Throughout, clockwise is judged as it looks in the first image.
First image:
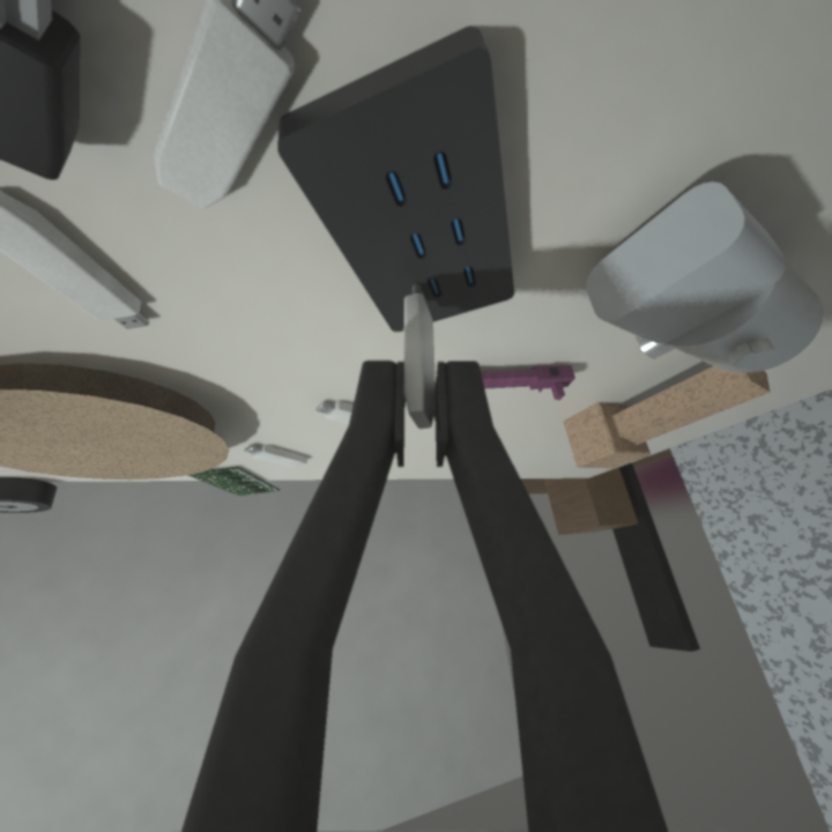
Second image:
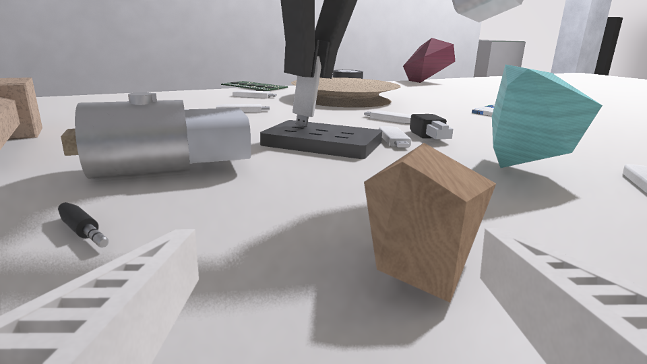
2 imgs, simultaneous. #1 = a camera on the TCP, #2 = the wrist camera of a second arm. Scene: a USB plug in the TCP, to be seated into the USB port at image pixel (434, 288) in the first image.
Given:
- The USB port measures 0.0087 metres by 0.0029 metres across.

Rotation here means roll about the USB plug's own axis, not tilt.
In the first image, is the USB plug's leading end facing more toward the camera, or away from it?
away
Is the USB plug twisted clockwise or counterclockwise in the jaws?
counterclockwise
